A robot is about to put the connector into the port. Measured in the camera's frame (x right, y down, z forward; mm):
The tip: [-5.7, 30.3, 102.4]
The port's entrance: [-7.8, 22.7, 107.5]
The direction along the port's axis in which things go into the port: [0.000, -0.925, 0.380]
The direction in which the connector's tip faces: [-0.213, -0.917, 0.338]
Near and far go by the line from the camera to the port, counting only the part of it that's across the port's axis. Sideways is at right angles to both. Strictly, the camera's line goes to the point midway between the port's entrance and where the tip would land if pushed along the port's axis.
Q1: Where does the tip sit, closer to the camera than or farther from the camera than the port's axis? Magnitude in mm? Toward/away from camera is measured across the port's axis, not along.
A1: closer, 2.0 mm
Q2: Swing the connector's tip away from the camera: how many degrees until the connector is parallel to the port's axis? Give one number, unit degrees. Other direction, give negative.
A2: 1
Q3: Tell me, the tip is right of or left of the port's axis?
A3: right
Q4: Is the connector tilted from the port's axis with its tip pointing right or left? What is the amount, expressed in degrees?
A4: left, 12°
